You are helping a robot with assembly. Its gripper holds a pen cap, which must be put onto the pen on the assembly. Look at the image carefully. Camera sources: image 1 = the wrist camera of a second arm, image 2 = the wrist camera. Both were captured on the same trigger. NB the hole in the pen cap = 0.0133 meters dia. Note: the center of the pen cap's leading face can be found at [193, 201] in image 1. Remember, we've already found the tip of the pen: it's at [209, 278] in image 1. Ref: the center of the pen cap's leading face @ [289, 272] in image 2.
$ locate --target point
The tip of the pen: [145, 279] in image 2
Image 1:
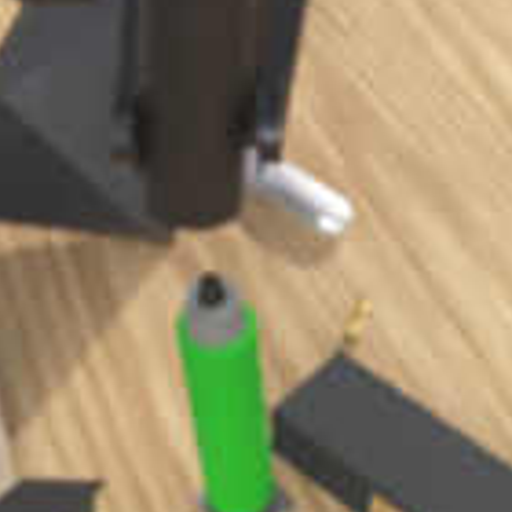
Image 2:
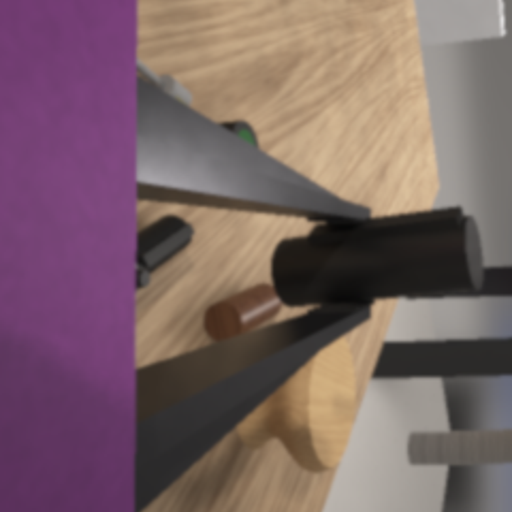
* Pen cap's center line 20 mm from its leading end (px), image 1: [196, 100]
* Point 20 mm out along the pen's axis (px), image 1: [199, 205]
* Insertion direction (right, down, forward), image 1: [0.07, 0.72, 0.69]
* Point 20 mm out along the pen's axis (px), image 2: [227, 279]
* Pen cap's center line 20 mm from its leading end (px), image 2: [364, 264]
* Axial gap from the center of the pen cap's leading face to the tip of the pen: 31 mm
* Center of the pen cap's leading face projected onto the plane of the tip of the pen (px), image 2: [170, 272]
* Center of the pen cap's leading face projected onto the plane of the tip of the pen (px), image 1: [210, 318]

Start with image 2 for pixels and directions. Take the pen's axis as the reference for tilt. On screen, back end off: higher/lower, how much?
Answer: Higher, 6°

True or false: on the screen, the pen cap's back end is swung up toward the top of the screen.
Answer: True

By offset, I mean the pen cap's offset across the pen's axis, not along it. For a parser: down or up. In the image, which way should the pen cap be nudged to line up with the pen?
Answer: down

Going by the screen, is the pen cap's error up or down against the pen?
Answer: The error is up on the screen.

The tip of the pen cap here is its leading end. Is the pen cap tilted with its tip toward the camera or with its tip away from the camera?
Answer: It's tilted 9° with its tip away from the camera.

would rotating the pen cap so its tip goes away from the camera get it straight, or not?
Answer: no

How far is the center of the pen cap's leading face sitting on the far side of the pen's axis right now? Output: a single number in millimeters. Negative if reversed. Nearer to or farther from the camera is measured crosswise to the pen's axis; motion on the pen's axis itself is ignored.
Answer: +10

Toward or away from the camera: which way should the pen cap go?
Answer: Toward the camera

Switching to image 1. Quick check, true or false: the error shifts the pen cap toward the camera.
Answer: True

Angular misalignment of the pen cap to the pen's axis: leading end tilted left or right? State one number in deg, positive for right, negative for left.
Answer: -8

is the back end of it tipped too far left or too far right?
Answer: right
